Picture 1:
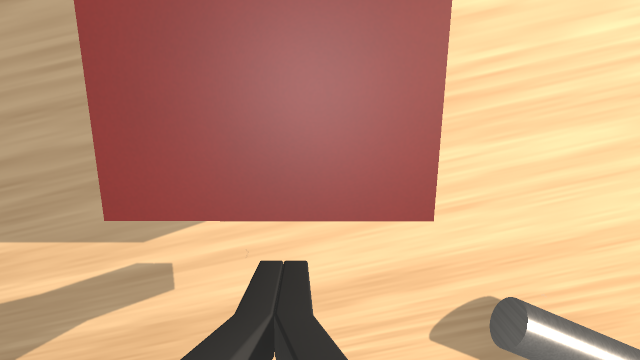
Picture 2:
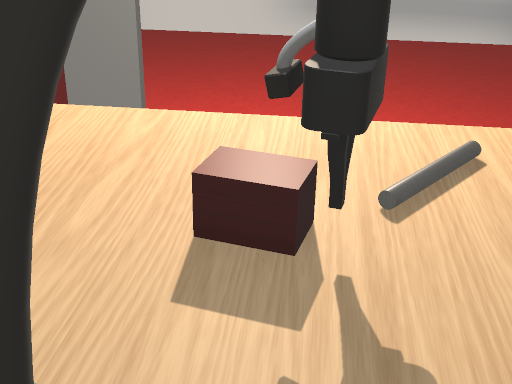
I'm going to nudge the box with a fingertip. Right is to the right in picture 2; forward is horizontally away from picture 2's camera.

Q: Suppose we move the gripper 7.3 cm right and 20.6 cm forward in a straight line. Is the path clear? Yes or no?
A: Yes
